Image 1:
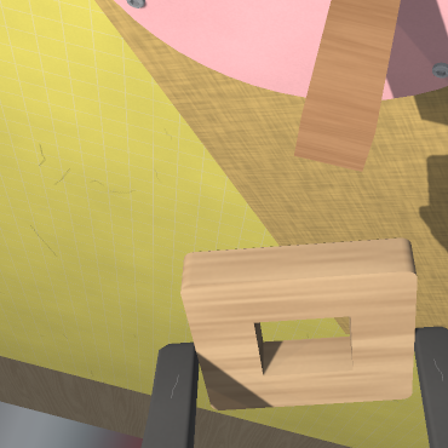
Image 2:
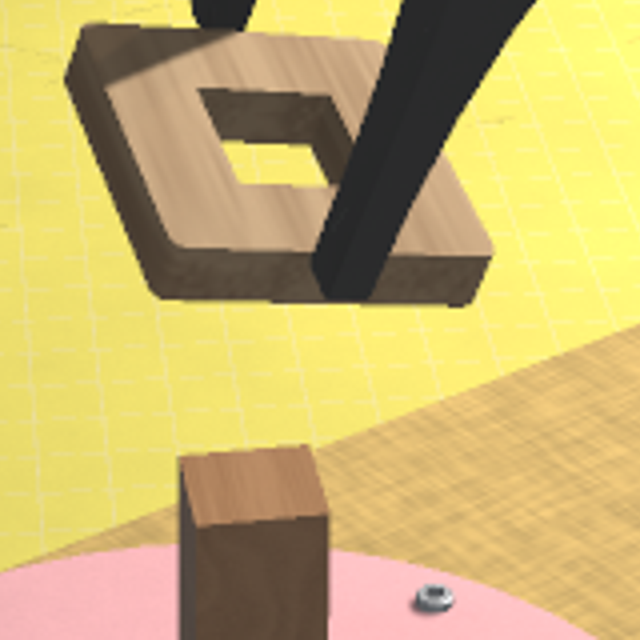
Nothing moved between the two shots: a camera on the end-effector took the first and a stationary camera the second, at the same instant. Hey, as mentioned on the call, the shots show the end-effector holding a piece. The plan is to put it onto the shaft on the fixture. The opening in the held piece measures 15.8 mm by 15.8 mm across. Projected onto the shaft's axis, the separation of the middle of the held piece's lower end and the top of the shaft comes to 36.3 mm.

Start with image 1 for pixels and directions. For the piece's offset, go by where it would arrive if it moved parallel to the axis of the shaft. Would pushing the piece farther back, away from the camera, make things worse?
No
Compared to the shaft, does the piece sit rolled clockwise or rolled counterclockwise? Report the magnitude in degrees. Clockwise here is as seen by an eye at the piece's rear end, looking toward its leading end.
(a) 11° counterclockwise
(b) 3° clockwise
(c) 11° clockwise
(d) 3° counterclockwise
a
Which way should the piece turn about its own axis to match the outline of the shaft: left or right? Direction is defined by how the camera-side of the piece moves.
right
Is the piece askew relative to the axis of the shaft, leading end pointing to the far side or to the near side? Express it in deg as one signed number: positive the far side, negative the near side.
+16
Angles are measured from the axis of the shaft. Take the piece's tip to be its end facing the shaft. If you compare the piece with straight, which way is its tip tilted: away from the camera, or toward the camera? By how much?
Away from the camera, 16 degrees
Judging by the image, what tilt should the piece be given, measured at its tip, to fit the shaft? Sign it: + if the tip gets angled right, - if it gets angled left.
12°
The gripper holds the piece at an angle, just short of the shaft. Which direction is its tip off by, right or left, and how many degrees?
Left, 12 degrees
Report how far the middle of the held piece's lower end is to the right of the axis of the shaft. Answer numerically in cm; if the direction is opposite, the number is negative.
+0.14
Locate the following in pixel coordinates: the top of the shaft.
(333, 144)
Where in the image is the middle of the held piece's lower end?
(303, 312)
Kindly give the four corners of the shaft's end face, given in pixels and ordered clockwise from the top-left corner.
(301, 115), (375, 133), (362, 171), (293, 155)
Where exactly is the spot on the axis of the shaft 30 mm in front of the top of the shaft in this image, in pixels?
(302, 280)
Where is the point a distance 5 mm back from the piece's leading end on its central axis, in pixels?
(304, 337)
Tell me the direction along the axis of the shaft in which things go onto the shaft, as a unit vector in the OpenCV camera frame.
[0.21, -0.81, 0.54]
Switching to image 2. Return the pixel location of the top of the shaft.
(253, 484)
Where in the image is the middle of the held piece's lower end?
(265, 190)
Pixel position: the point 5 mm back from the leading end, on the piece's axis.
(279, 153)
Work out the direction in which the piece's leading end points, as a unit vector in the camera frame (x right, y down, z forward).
[-0.34, 0.84, 0.42]
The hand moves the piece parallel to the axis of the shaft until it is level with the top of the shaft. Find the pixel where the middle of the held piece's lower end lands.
(262, 490)
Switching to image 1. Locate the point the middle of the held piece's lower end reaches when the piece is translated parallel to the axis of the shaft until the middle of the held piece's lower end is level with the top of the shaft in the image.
(340, 144)
